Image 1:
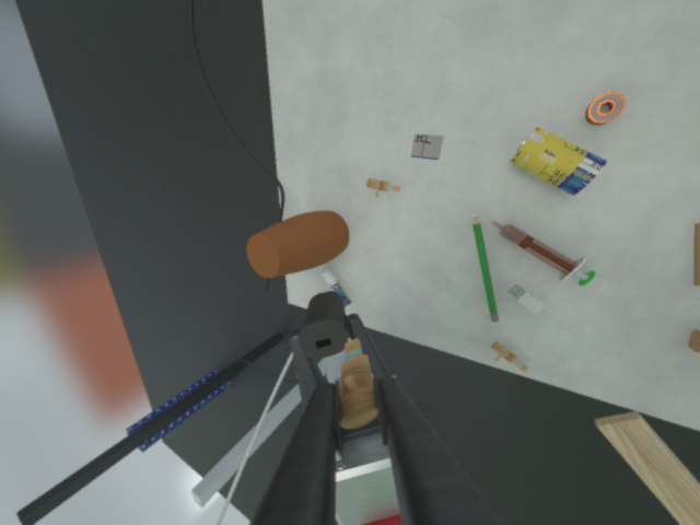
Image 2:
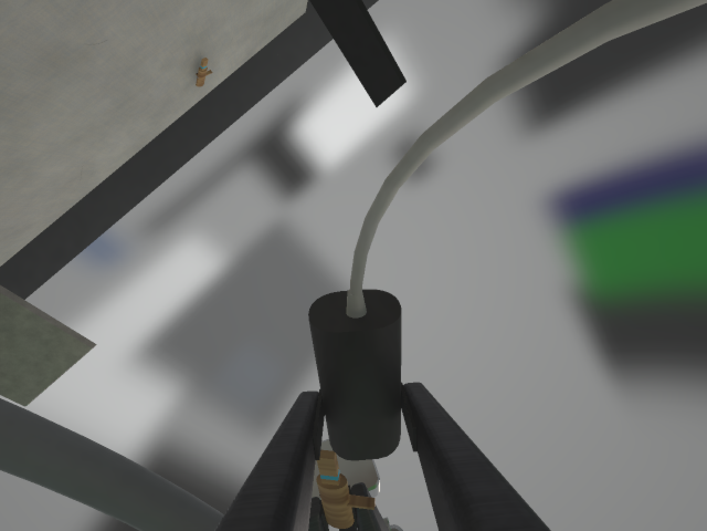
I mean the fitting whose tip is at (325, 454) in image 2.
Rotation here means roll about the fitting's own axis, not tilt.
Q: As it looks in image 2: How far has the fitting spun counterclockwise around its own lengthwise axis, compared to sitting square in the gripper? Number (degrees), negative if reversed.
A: -21
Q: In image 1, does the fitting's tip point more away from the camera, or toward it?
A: away
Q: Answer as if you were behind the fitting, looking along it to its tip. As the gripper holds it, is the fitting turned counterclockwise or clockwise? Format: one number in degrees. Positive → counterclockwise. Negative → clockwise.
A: 21
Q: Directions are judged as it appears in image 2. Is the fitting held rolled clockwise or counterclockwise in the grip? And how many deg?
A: clockwise, 21°
